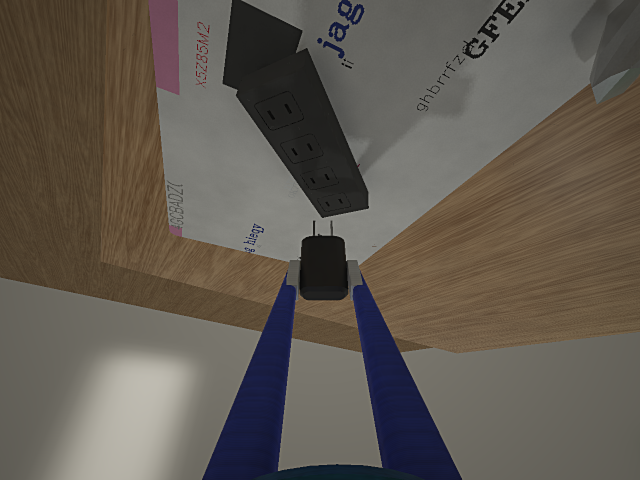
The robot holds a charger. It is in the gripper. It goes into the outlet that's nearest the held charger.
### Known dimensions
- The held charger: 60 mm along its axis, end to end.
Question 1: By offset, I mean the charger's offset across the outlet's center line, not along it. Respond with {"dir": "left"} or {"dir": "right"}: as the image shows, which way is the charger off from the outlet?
{"dir": "right"}

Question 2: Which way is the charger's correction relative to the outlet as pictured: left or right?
Left

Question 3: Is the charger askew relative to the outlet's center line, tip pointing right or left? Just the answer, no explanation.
left

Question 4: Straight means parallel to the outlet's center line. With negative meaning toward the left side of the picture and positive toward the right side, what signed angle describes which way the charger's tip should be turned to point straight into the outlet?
+4°
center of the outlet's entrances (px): (319, 178)

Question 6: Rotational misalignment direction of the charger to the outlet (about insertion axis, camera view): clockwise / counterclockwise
clockwise

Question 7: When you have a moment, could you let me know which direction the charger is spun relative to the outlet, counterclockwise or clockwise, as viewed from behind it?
Clockwise
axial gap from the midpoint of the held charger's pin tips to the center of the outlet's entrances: 43.1 mm
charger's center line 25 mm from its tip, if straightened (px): (320, 252)

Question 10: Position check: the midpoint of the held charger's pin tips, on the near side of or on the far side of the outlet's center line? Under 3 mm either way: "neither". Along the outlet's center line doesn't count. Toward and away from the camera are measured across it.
neither

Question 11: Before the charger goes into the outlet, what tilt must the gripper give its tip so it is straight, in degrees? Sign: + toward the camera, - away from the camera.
+7°

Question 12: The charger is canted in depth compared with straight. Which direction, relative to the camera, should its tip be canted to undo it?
Toward the camera
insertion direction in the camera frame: [0.06, -0.85, 0.52]
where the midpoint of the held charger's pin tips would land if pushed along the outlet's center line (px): (325, 180)
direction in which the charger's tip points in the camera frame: [-0.01, -0.78, 0.62]
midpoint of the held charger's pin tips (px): (322, 222)
